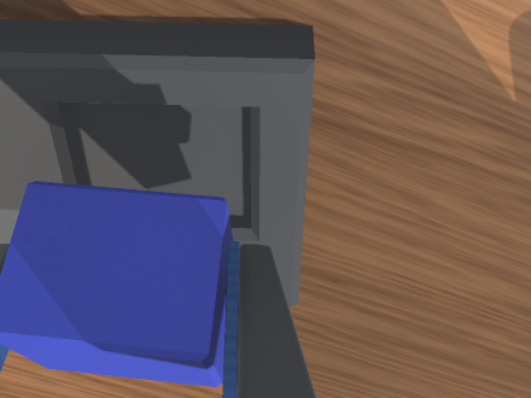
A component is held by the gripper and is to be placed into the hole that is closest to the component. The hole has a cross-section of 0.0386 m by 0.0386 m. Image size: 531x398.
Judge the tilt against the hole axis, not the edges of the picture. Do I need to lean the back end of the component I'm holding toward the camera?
Yes.

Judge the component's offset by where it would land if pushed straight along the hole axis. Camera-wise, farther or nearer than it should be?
Nearer

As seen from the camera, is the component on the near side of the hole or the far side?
near

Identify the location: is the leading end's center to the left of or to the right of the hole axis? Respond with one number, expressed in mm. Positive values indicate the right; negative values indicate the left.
-1.7

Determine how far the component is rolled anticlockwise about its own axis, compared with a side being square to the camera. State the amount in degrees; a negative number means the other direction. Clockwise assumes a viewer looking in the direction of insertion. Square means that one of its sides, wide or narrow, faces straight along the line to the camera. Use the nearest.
12
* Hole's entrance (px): [160, 177]
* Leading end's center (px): [143, 219]
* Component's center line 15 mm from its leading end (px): [126, 305]
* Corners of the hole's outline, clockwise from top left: [55, 109], [250, 113], [250, 235], [83, 230]
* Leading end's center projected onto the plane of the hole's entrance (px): [156, 151]
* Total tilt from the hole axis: 20 degrees
